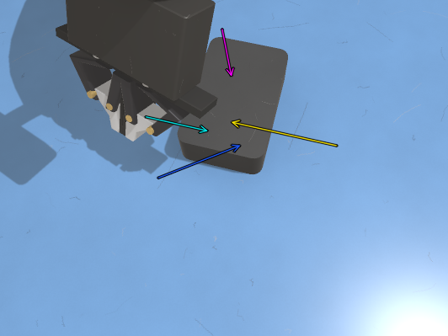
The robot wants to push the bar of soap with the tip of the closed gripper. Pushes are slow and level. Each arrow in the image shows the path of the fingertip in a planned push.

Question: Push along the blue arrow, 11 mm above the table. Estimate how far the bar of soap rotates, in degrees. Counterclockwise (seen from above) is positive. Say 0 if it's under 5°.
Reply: 22
